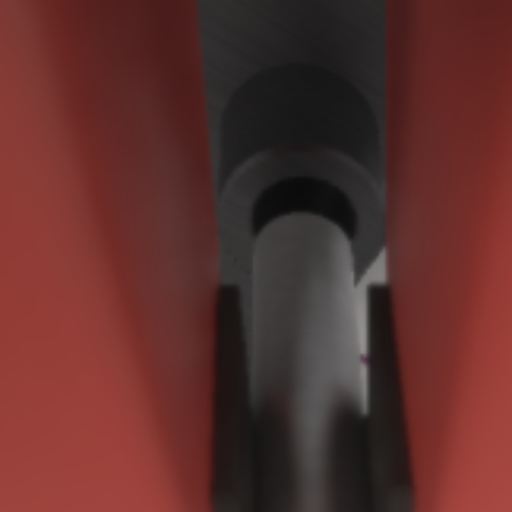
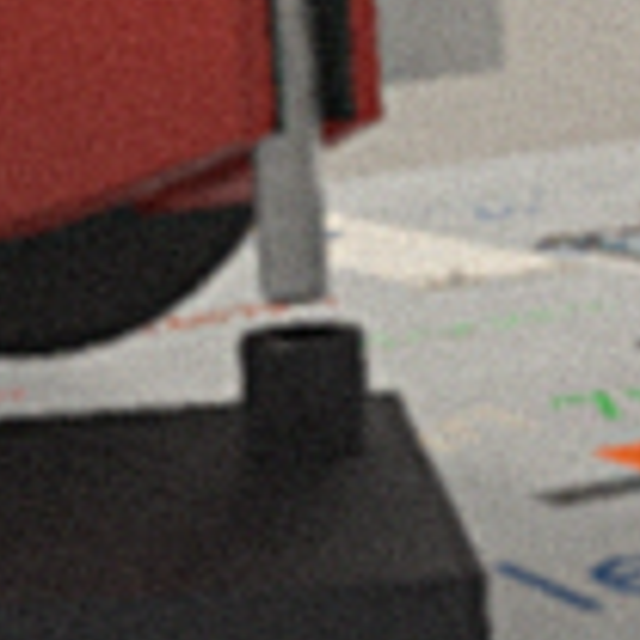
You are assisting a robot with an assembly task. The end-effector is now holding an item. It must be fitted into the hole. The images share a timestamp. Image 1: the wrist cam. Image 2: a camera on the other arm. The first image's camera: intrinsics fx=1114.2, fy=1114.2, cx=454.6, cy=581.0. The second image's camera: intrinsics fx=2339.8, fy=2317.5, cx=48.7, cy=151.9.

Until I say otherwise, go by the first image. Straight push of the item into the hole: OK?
Yes. It's lined up and straight, so slide it straight in.
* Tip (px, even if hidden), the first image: (302, 249)
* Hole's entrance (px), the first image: (304, 225)
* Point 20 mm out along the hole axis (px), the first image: (312, 397)
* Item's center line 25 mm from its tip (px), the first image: (312, 485)
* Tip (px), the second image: (296, 299)
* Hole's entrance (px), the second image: (301, 331)
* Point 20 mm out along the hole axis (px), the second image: (288, 144)
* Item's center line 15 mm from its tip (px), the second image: (286, 159)
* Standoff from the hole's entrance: 3 mm
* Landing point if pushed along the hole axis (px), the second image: (298, 332)
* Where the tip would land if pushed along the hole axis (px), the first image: (301, 223)
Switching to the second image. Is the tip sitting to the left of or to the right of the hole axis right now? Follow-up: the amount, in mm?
0 mm
